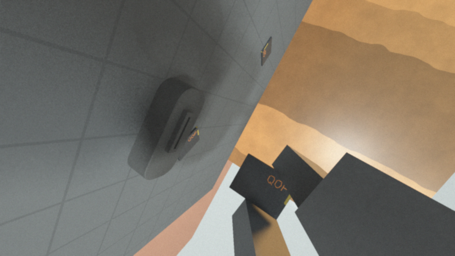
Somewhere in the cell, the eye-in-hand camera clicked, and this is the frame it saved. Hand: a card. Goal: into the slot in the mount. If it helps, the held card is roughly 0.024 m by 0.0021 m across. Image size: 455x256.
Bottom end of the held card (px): (238, 170)
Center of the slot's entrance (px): (181, 133)
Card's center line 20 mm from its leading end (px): (268, 189)
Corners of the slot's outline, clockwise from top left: (188, 117), (190, 117), (175, 148), (173, 149)
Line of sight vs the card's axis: 83 degrees
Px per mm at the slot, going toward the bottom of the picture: 1.5
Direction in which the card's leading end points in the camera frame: [-0.83, -0.49, 0.27]
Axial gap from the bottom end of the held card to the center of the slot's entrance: 44.8 mm
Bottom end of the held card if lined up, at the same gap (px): (238, 170)
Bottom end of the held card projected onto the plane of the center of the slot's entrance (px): (181, 133)
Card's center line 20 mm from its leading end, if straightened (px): (268, 189)
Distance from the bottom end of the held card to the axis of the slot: 0.1 mm
